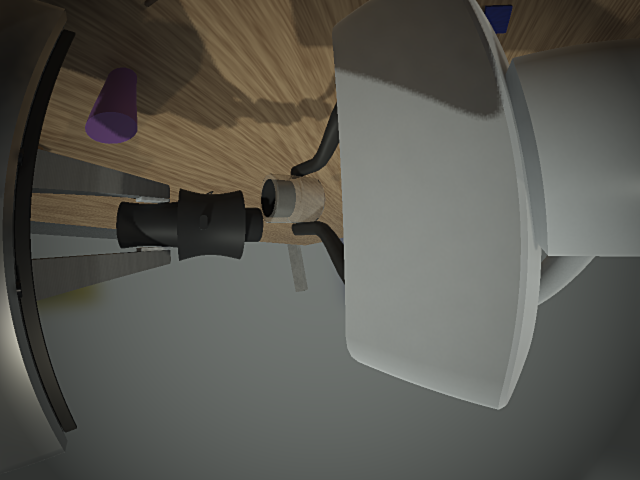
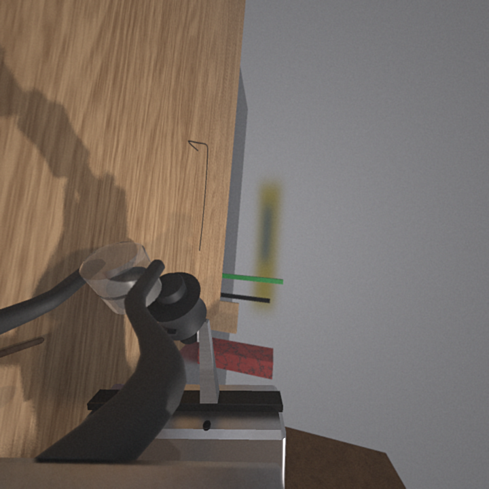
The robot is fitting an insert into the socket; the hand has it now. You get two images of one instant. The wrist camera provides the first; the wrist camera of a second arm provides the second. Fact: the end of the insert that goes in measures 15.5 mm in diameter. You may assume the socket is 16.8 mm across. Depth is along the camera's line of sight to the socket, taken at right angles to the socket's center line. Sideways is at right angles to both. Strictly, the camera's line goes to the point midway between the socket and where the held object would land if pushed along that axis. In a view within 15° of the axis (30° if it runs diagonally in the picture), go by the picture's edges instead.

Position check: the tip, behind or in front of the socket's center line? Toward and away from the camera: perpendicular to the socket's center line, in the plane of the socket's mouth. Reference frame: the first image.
Behind
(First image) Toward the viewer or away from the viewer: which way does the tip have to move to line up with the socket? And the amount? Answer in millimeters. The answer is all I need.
Toward, 6 mm
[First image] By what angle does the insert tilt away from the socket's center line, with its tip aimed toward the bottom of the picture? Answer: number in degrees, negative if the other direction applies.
1
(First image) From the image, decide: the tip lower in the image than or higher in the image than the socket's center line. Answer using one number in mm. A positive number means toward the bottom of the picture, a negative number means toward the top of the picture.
12
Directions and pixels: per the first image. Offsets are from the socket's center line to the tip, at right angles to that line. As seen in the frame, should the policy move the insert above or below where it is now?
Above
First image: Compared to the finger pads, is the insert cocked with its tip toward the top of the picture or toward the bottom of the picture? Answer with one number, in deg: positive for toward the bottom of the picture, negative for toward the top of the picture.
2
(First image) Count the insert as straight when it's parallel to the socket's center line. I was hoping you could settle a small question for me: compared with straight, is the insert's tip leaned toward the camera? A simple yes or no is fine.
Yes
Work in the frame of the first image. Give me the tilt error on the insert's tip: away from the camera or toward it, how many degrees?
Toward the camera, 5°
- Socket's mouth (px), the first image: [267, 198]
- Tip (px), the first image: [258, 224]
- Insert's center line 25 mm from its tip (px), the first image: [203, 224]
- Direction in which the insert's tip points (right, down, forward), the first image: [0.88, -0.01, 0.48]
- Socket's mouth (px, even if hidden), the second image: [137, 293]
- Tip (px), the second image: [167, 284]
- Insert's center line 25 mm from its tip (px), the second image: [179, 307]
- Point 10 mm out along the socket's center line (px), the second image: [145, 305]
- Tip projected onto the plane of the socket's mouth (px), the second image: [166, 281]
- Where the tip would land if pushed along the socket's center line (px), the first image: [262, 224]
